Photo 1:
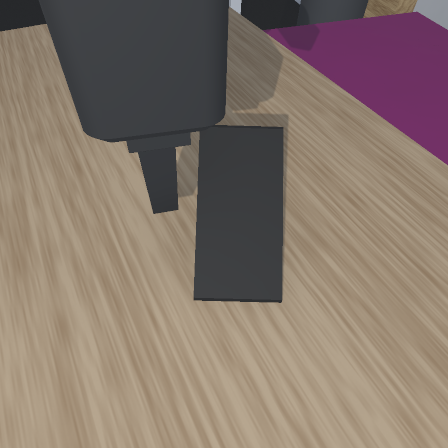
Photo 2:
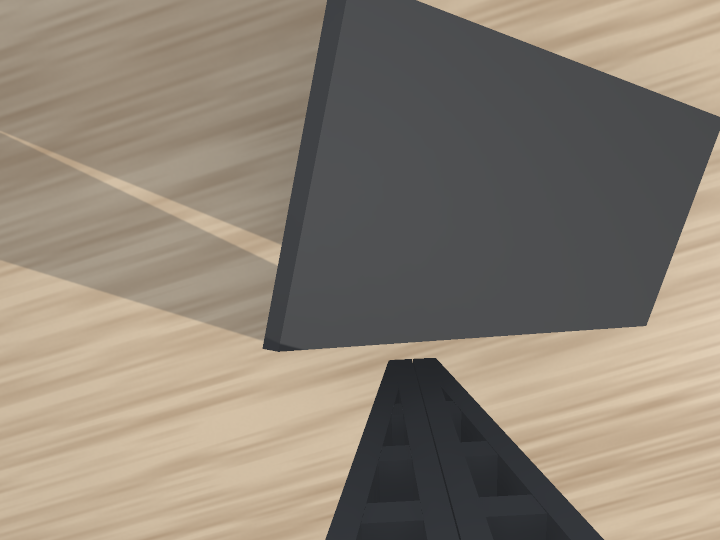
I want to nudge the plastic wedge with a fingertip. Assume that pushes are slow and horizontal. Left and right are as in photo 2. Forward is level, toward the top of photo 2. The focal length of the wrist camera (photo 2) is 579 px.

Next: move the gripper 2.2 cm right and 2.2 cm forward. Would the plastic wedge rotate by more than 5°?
Yes.

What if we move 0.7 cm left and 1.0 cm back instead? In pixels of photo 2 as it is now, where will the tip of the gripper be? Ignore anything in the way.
[376, 438]

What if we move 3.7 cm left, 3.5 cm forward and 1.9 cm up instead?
[175, 235]

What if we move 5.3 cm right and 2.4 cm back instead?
[664, 495]
